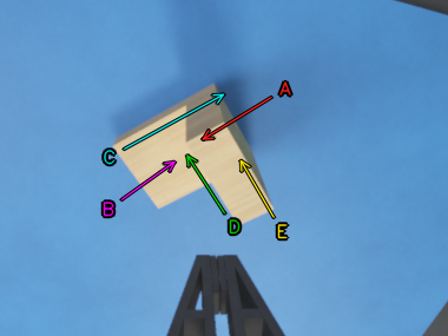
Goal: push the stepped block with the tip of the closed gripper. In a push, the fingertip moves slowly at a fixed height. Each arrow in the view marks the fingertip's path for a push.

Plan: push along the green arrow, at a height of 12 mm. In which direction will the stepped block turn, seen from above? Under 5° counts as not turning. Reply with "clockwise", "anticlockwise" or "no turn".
clockwise
